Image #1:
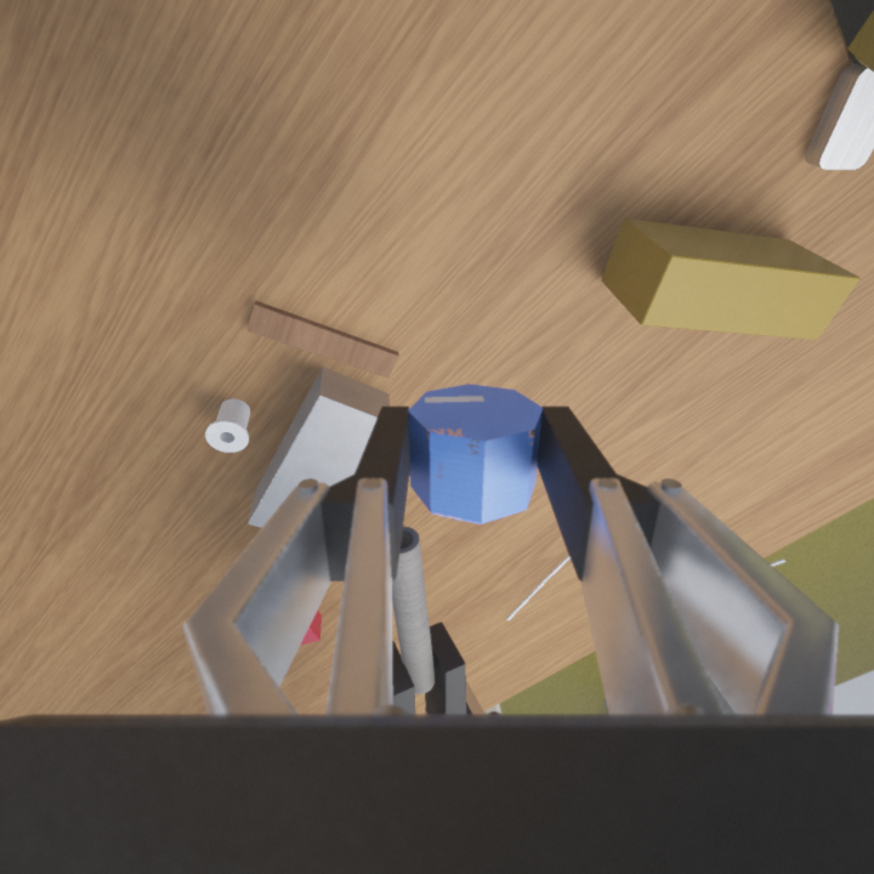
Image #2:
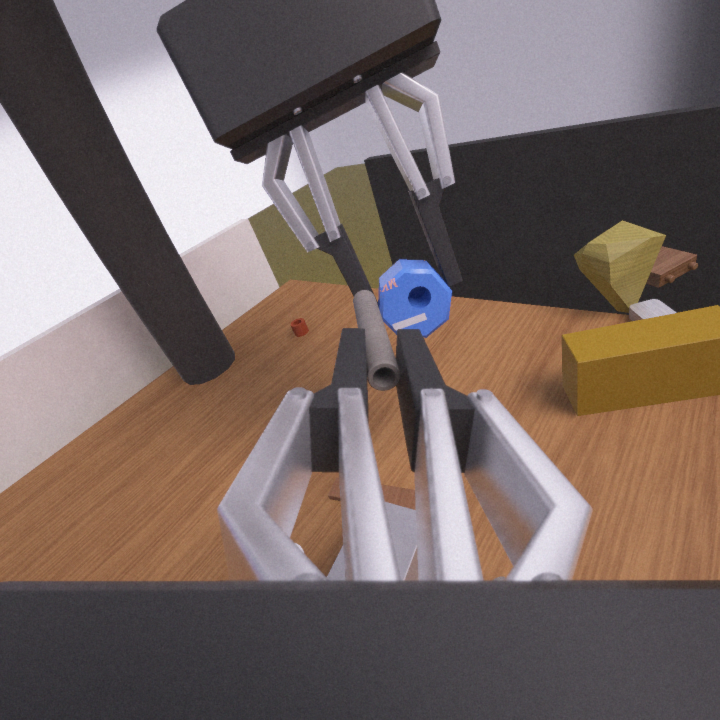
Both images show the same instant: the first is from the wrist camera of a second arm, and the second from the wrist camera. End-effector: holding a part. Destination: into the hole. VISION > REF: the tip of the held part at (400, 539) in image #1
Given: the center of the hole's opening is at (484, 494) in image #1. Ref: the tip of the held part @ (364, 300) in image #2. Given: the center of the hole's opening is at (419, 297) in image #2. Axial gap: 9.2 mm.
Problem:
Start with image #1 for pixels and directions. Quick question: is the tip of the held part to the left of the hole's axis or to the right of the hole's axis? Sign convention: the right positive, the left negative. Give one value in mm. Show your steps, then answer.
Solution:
Tip at (400, 539), hole at (484, 494)
Gap along the axis ≈ 9.2 mm
Pushed straight in, it lands at (399, 518)
Its miss has a component of 84.8 px to the left
Scale that way ≈ 2.87 px/mm
Offset = 84.8 / 2.87 = 29.5 mm
So: -29.5
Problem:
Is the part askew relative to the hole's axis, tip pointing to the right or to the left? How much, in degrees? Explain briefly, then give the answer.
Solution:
Tip at (400, 539)
50 mm back along its center line: (413, 629)
If it were straight, that would be at (405, 641)
The difference has a component of 6.9 px to the right
At about 2.54 px/mm, that's 6.9 / 2.54 = 2.7 mm
Its rear end leans asin(2.7 / 50) = 3° that way, so its tip points to the left
So: Left, 3°
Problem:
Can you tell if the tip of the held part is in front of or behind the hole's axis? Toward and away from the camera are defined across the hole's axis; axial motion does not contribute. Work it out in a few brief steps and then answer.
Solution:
Image #1: tip at (400, 539), hole at (484, 494)
Image #2: tip at (364, 300), hole at (419, 297)
Let g be the gap along the axis, d the offset away from image #1's camera, and s the offset to the right in image #1
s ≈ -29.6 mm
In image #1 it looks 17.1 mm out along the axis: 0.83 g - 0.56 d - 0.05 s = 17.1
In image #2 it looks -11.6 mm out along the axis: 0.28 g + 0.96 d + 0.02 s = -11.6
Solving: g = 9.3 mm, d = -14.2 mm
So: In front
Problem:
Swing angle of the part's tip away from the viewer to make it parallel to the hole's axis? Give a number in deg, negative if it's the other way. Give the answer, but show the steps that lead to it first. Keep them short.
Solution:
Tip at (400, 539)
50 mm back along its center line: (413, 629)
If it were straight, that would be at (405, 641)
The difference has a component of 11.8 px away from the viewer
At about 2.09 px/mm, that's 11.8 / 2.09 = 5.6 mm
Its rear end leans asin(5.6 / 50) = 6° that way, so its tip points toward the viewer
So: 6
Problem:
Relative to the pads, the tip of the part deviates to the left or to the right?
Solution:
Left
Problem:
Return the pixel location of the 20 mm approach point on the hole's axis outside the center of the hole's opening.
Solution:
(482, 538)
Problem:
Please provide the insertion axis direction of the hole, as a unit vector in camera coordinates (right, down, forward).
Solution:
[0.00, -0.89, -0.45]
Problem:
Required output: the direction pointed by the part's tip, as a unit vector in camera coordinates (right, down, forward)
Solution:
[-0.05, -0.84, -0.55]
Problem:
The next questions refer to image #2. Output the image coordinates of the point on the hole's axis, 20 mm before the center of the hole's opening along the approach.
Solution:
(423, 306)
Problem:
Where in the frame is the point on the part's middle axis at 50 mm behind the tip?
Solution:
(373, 337)
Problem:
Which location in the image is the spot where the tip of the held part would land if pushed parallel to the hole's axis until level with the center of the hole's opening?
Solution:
(364, 296)
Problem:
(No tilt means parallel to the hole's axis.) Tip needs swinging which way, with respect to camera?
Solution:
Away from the camera.
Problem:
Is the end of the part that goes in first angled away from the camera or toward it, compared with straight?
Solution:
toward
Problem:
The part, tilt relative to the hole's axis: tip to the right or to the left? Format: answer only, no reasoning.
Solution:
Left
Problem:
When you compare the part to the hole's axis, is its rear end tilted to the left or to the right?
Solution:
Right
